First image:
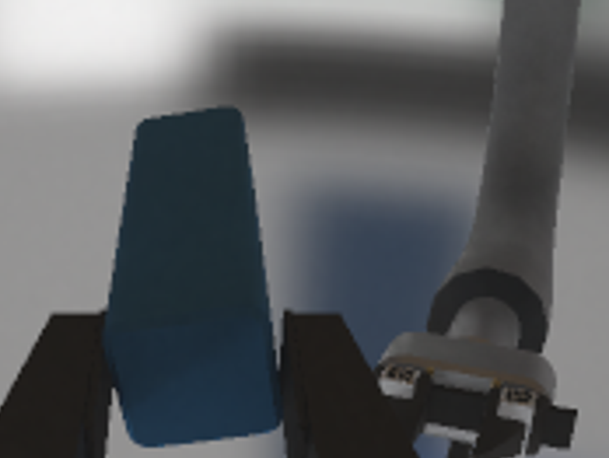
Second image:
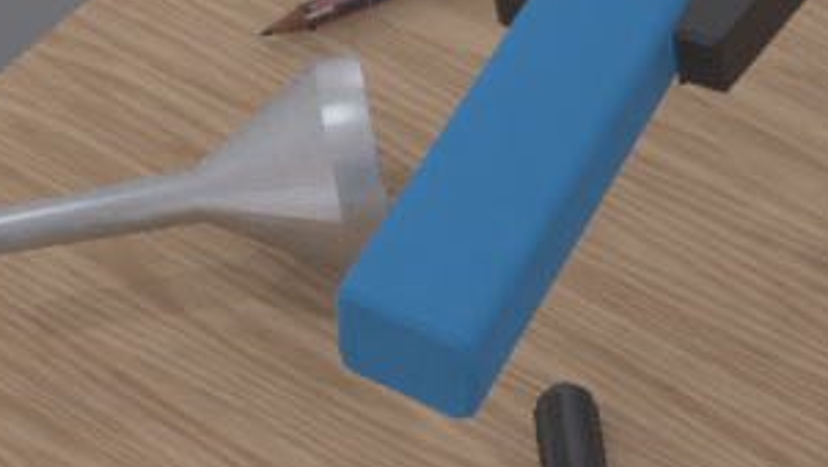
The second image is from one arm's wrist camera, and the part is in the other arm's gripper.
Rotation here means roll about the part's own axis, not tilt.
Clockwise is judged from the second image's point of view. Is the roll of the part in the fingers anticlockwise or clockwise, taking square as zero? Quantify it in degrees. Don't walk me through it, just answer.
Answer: 9° clockwise
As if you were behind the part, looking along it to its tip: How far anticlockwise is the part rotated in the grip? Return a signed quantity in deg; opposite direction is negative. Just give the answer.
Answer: +9
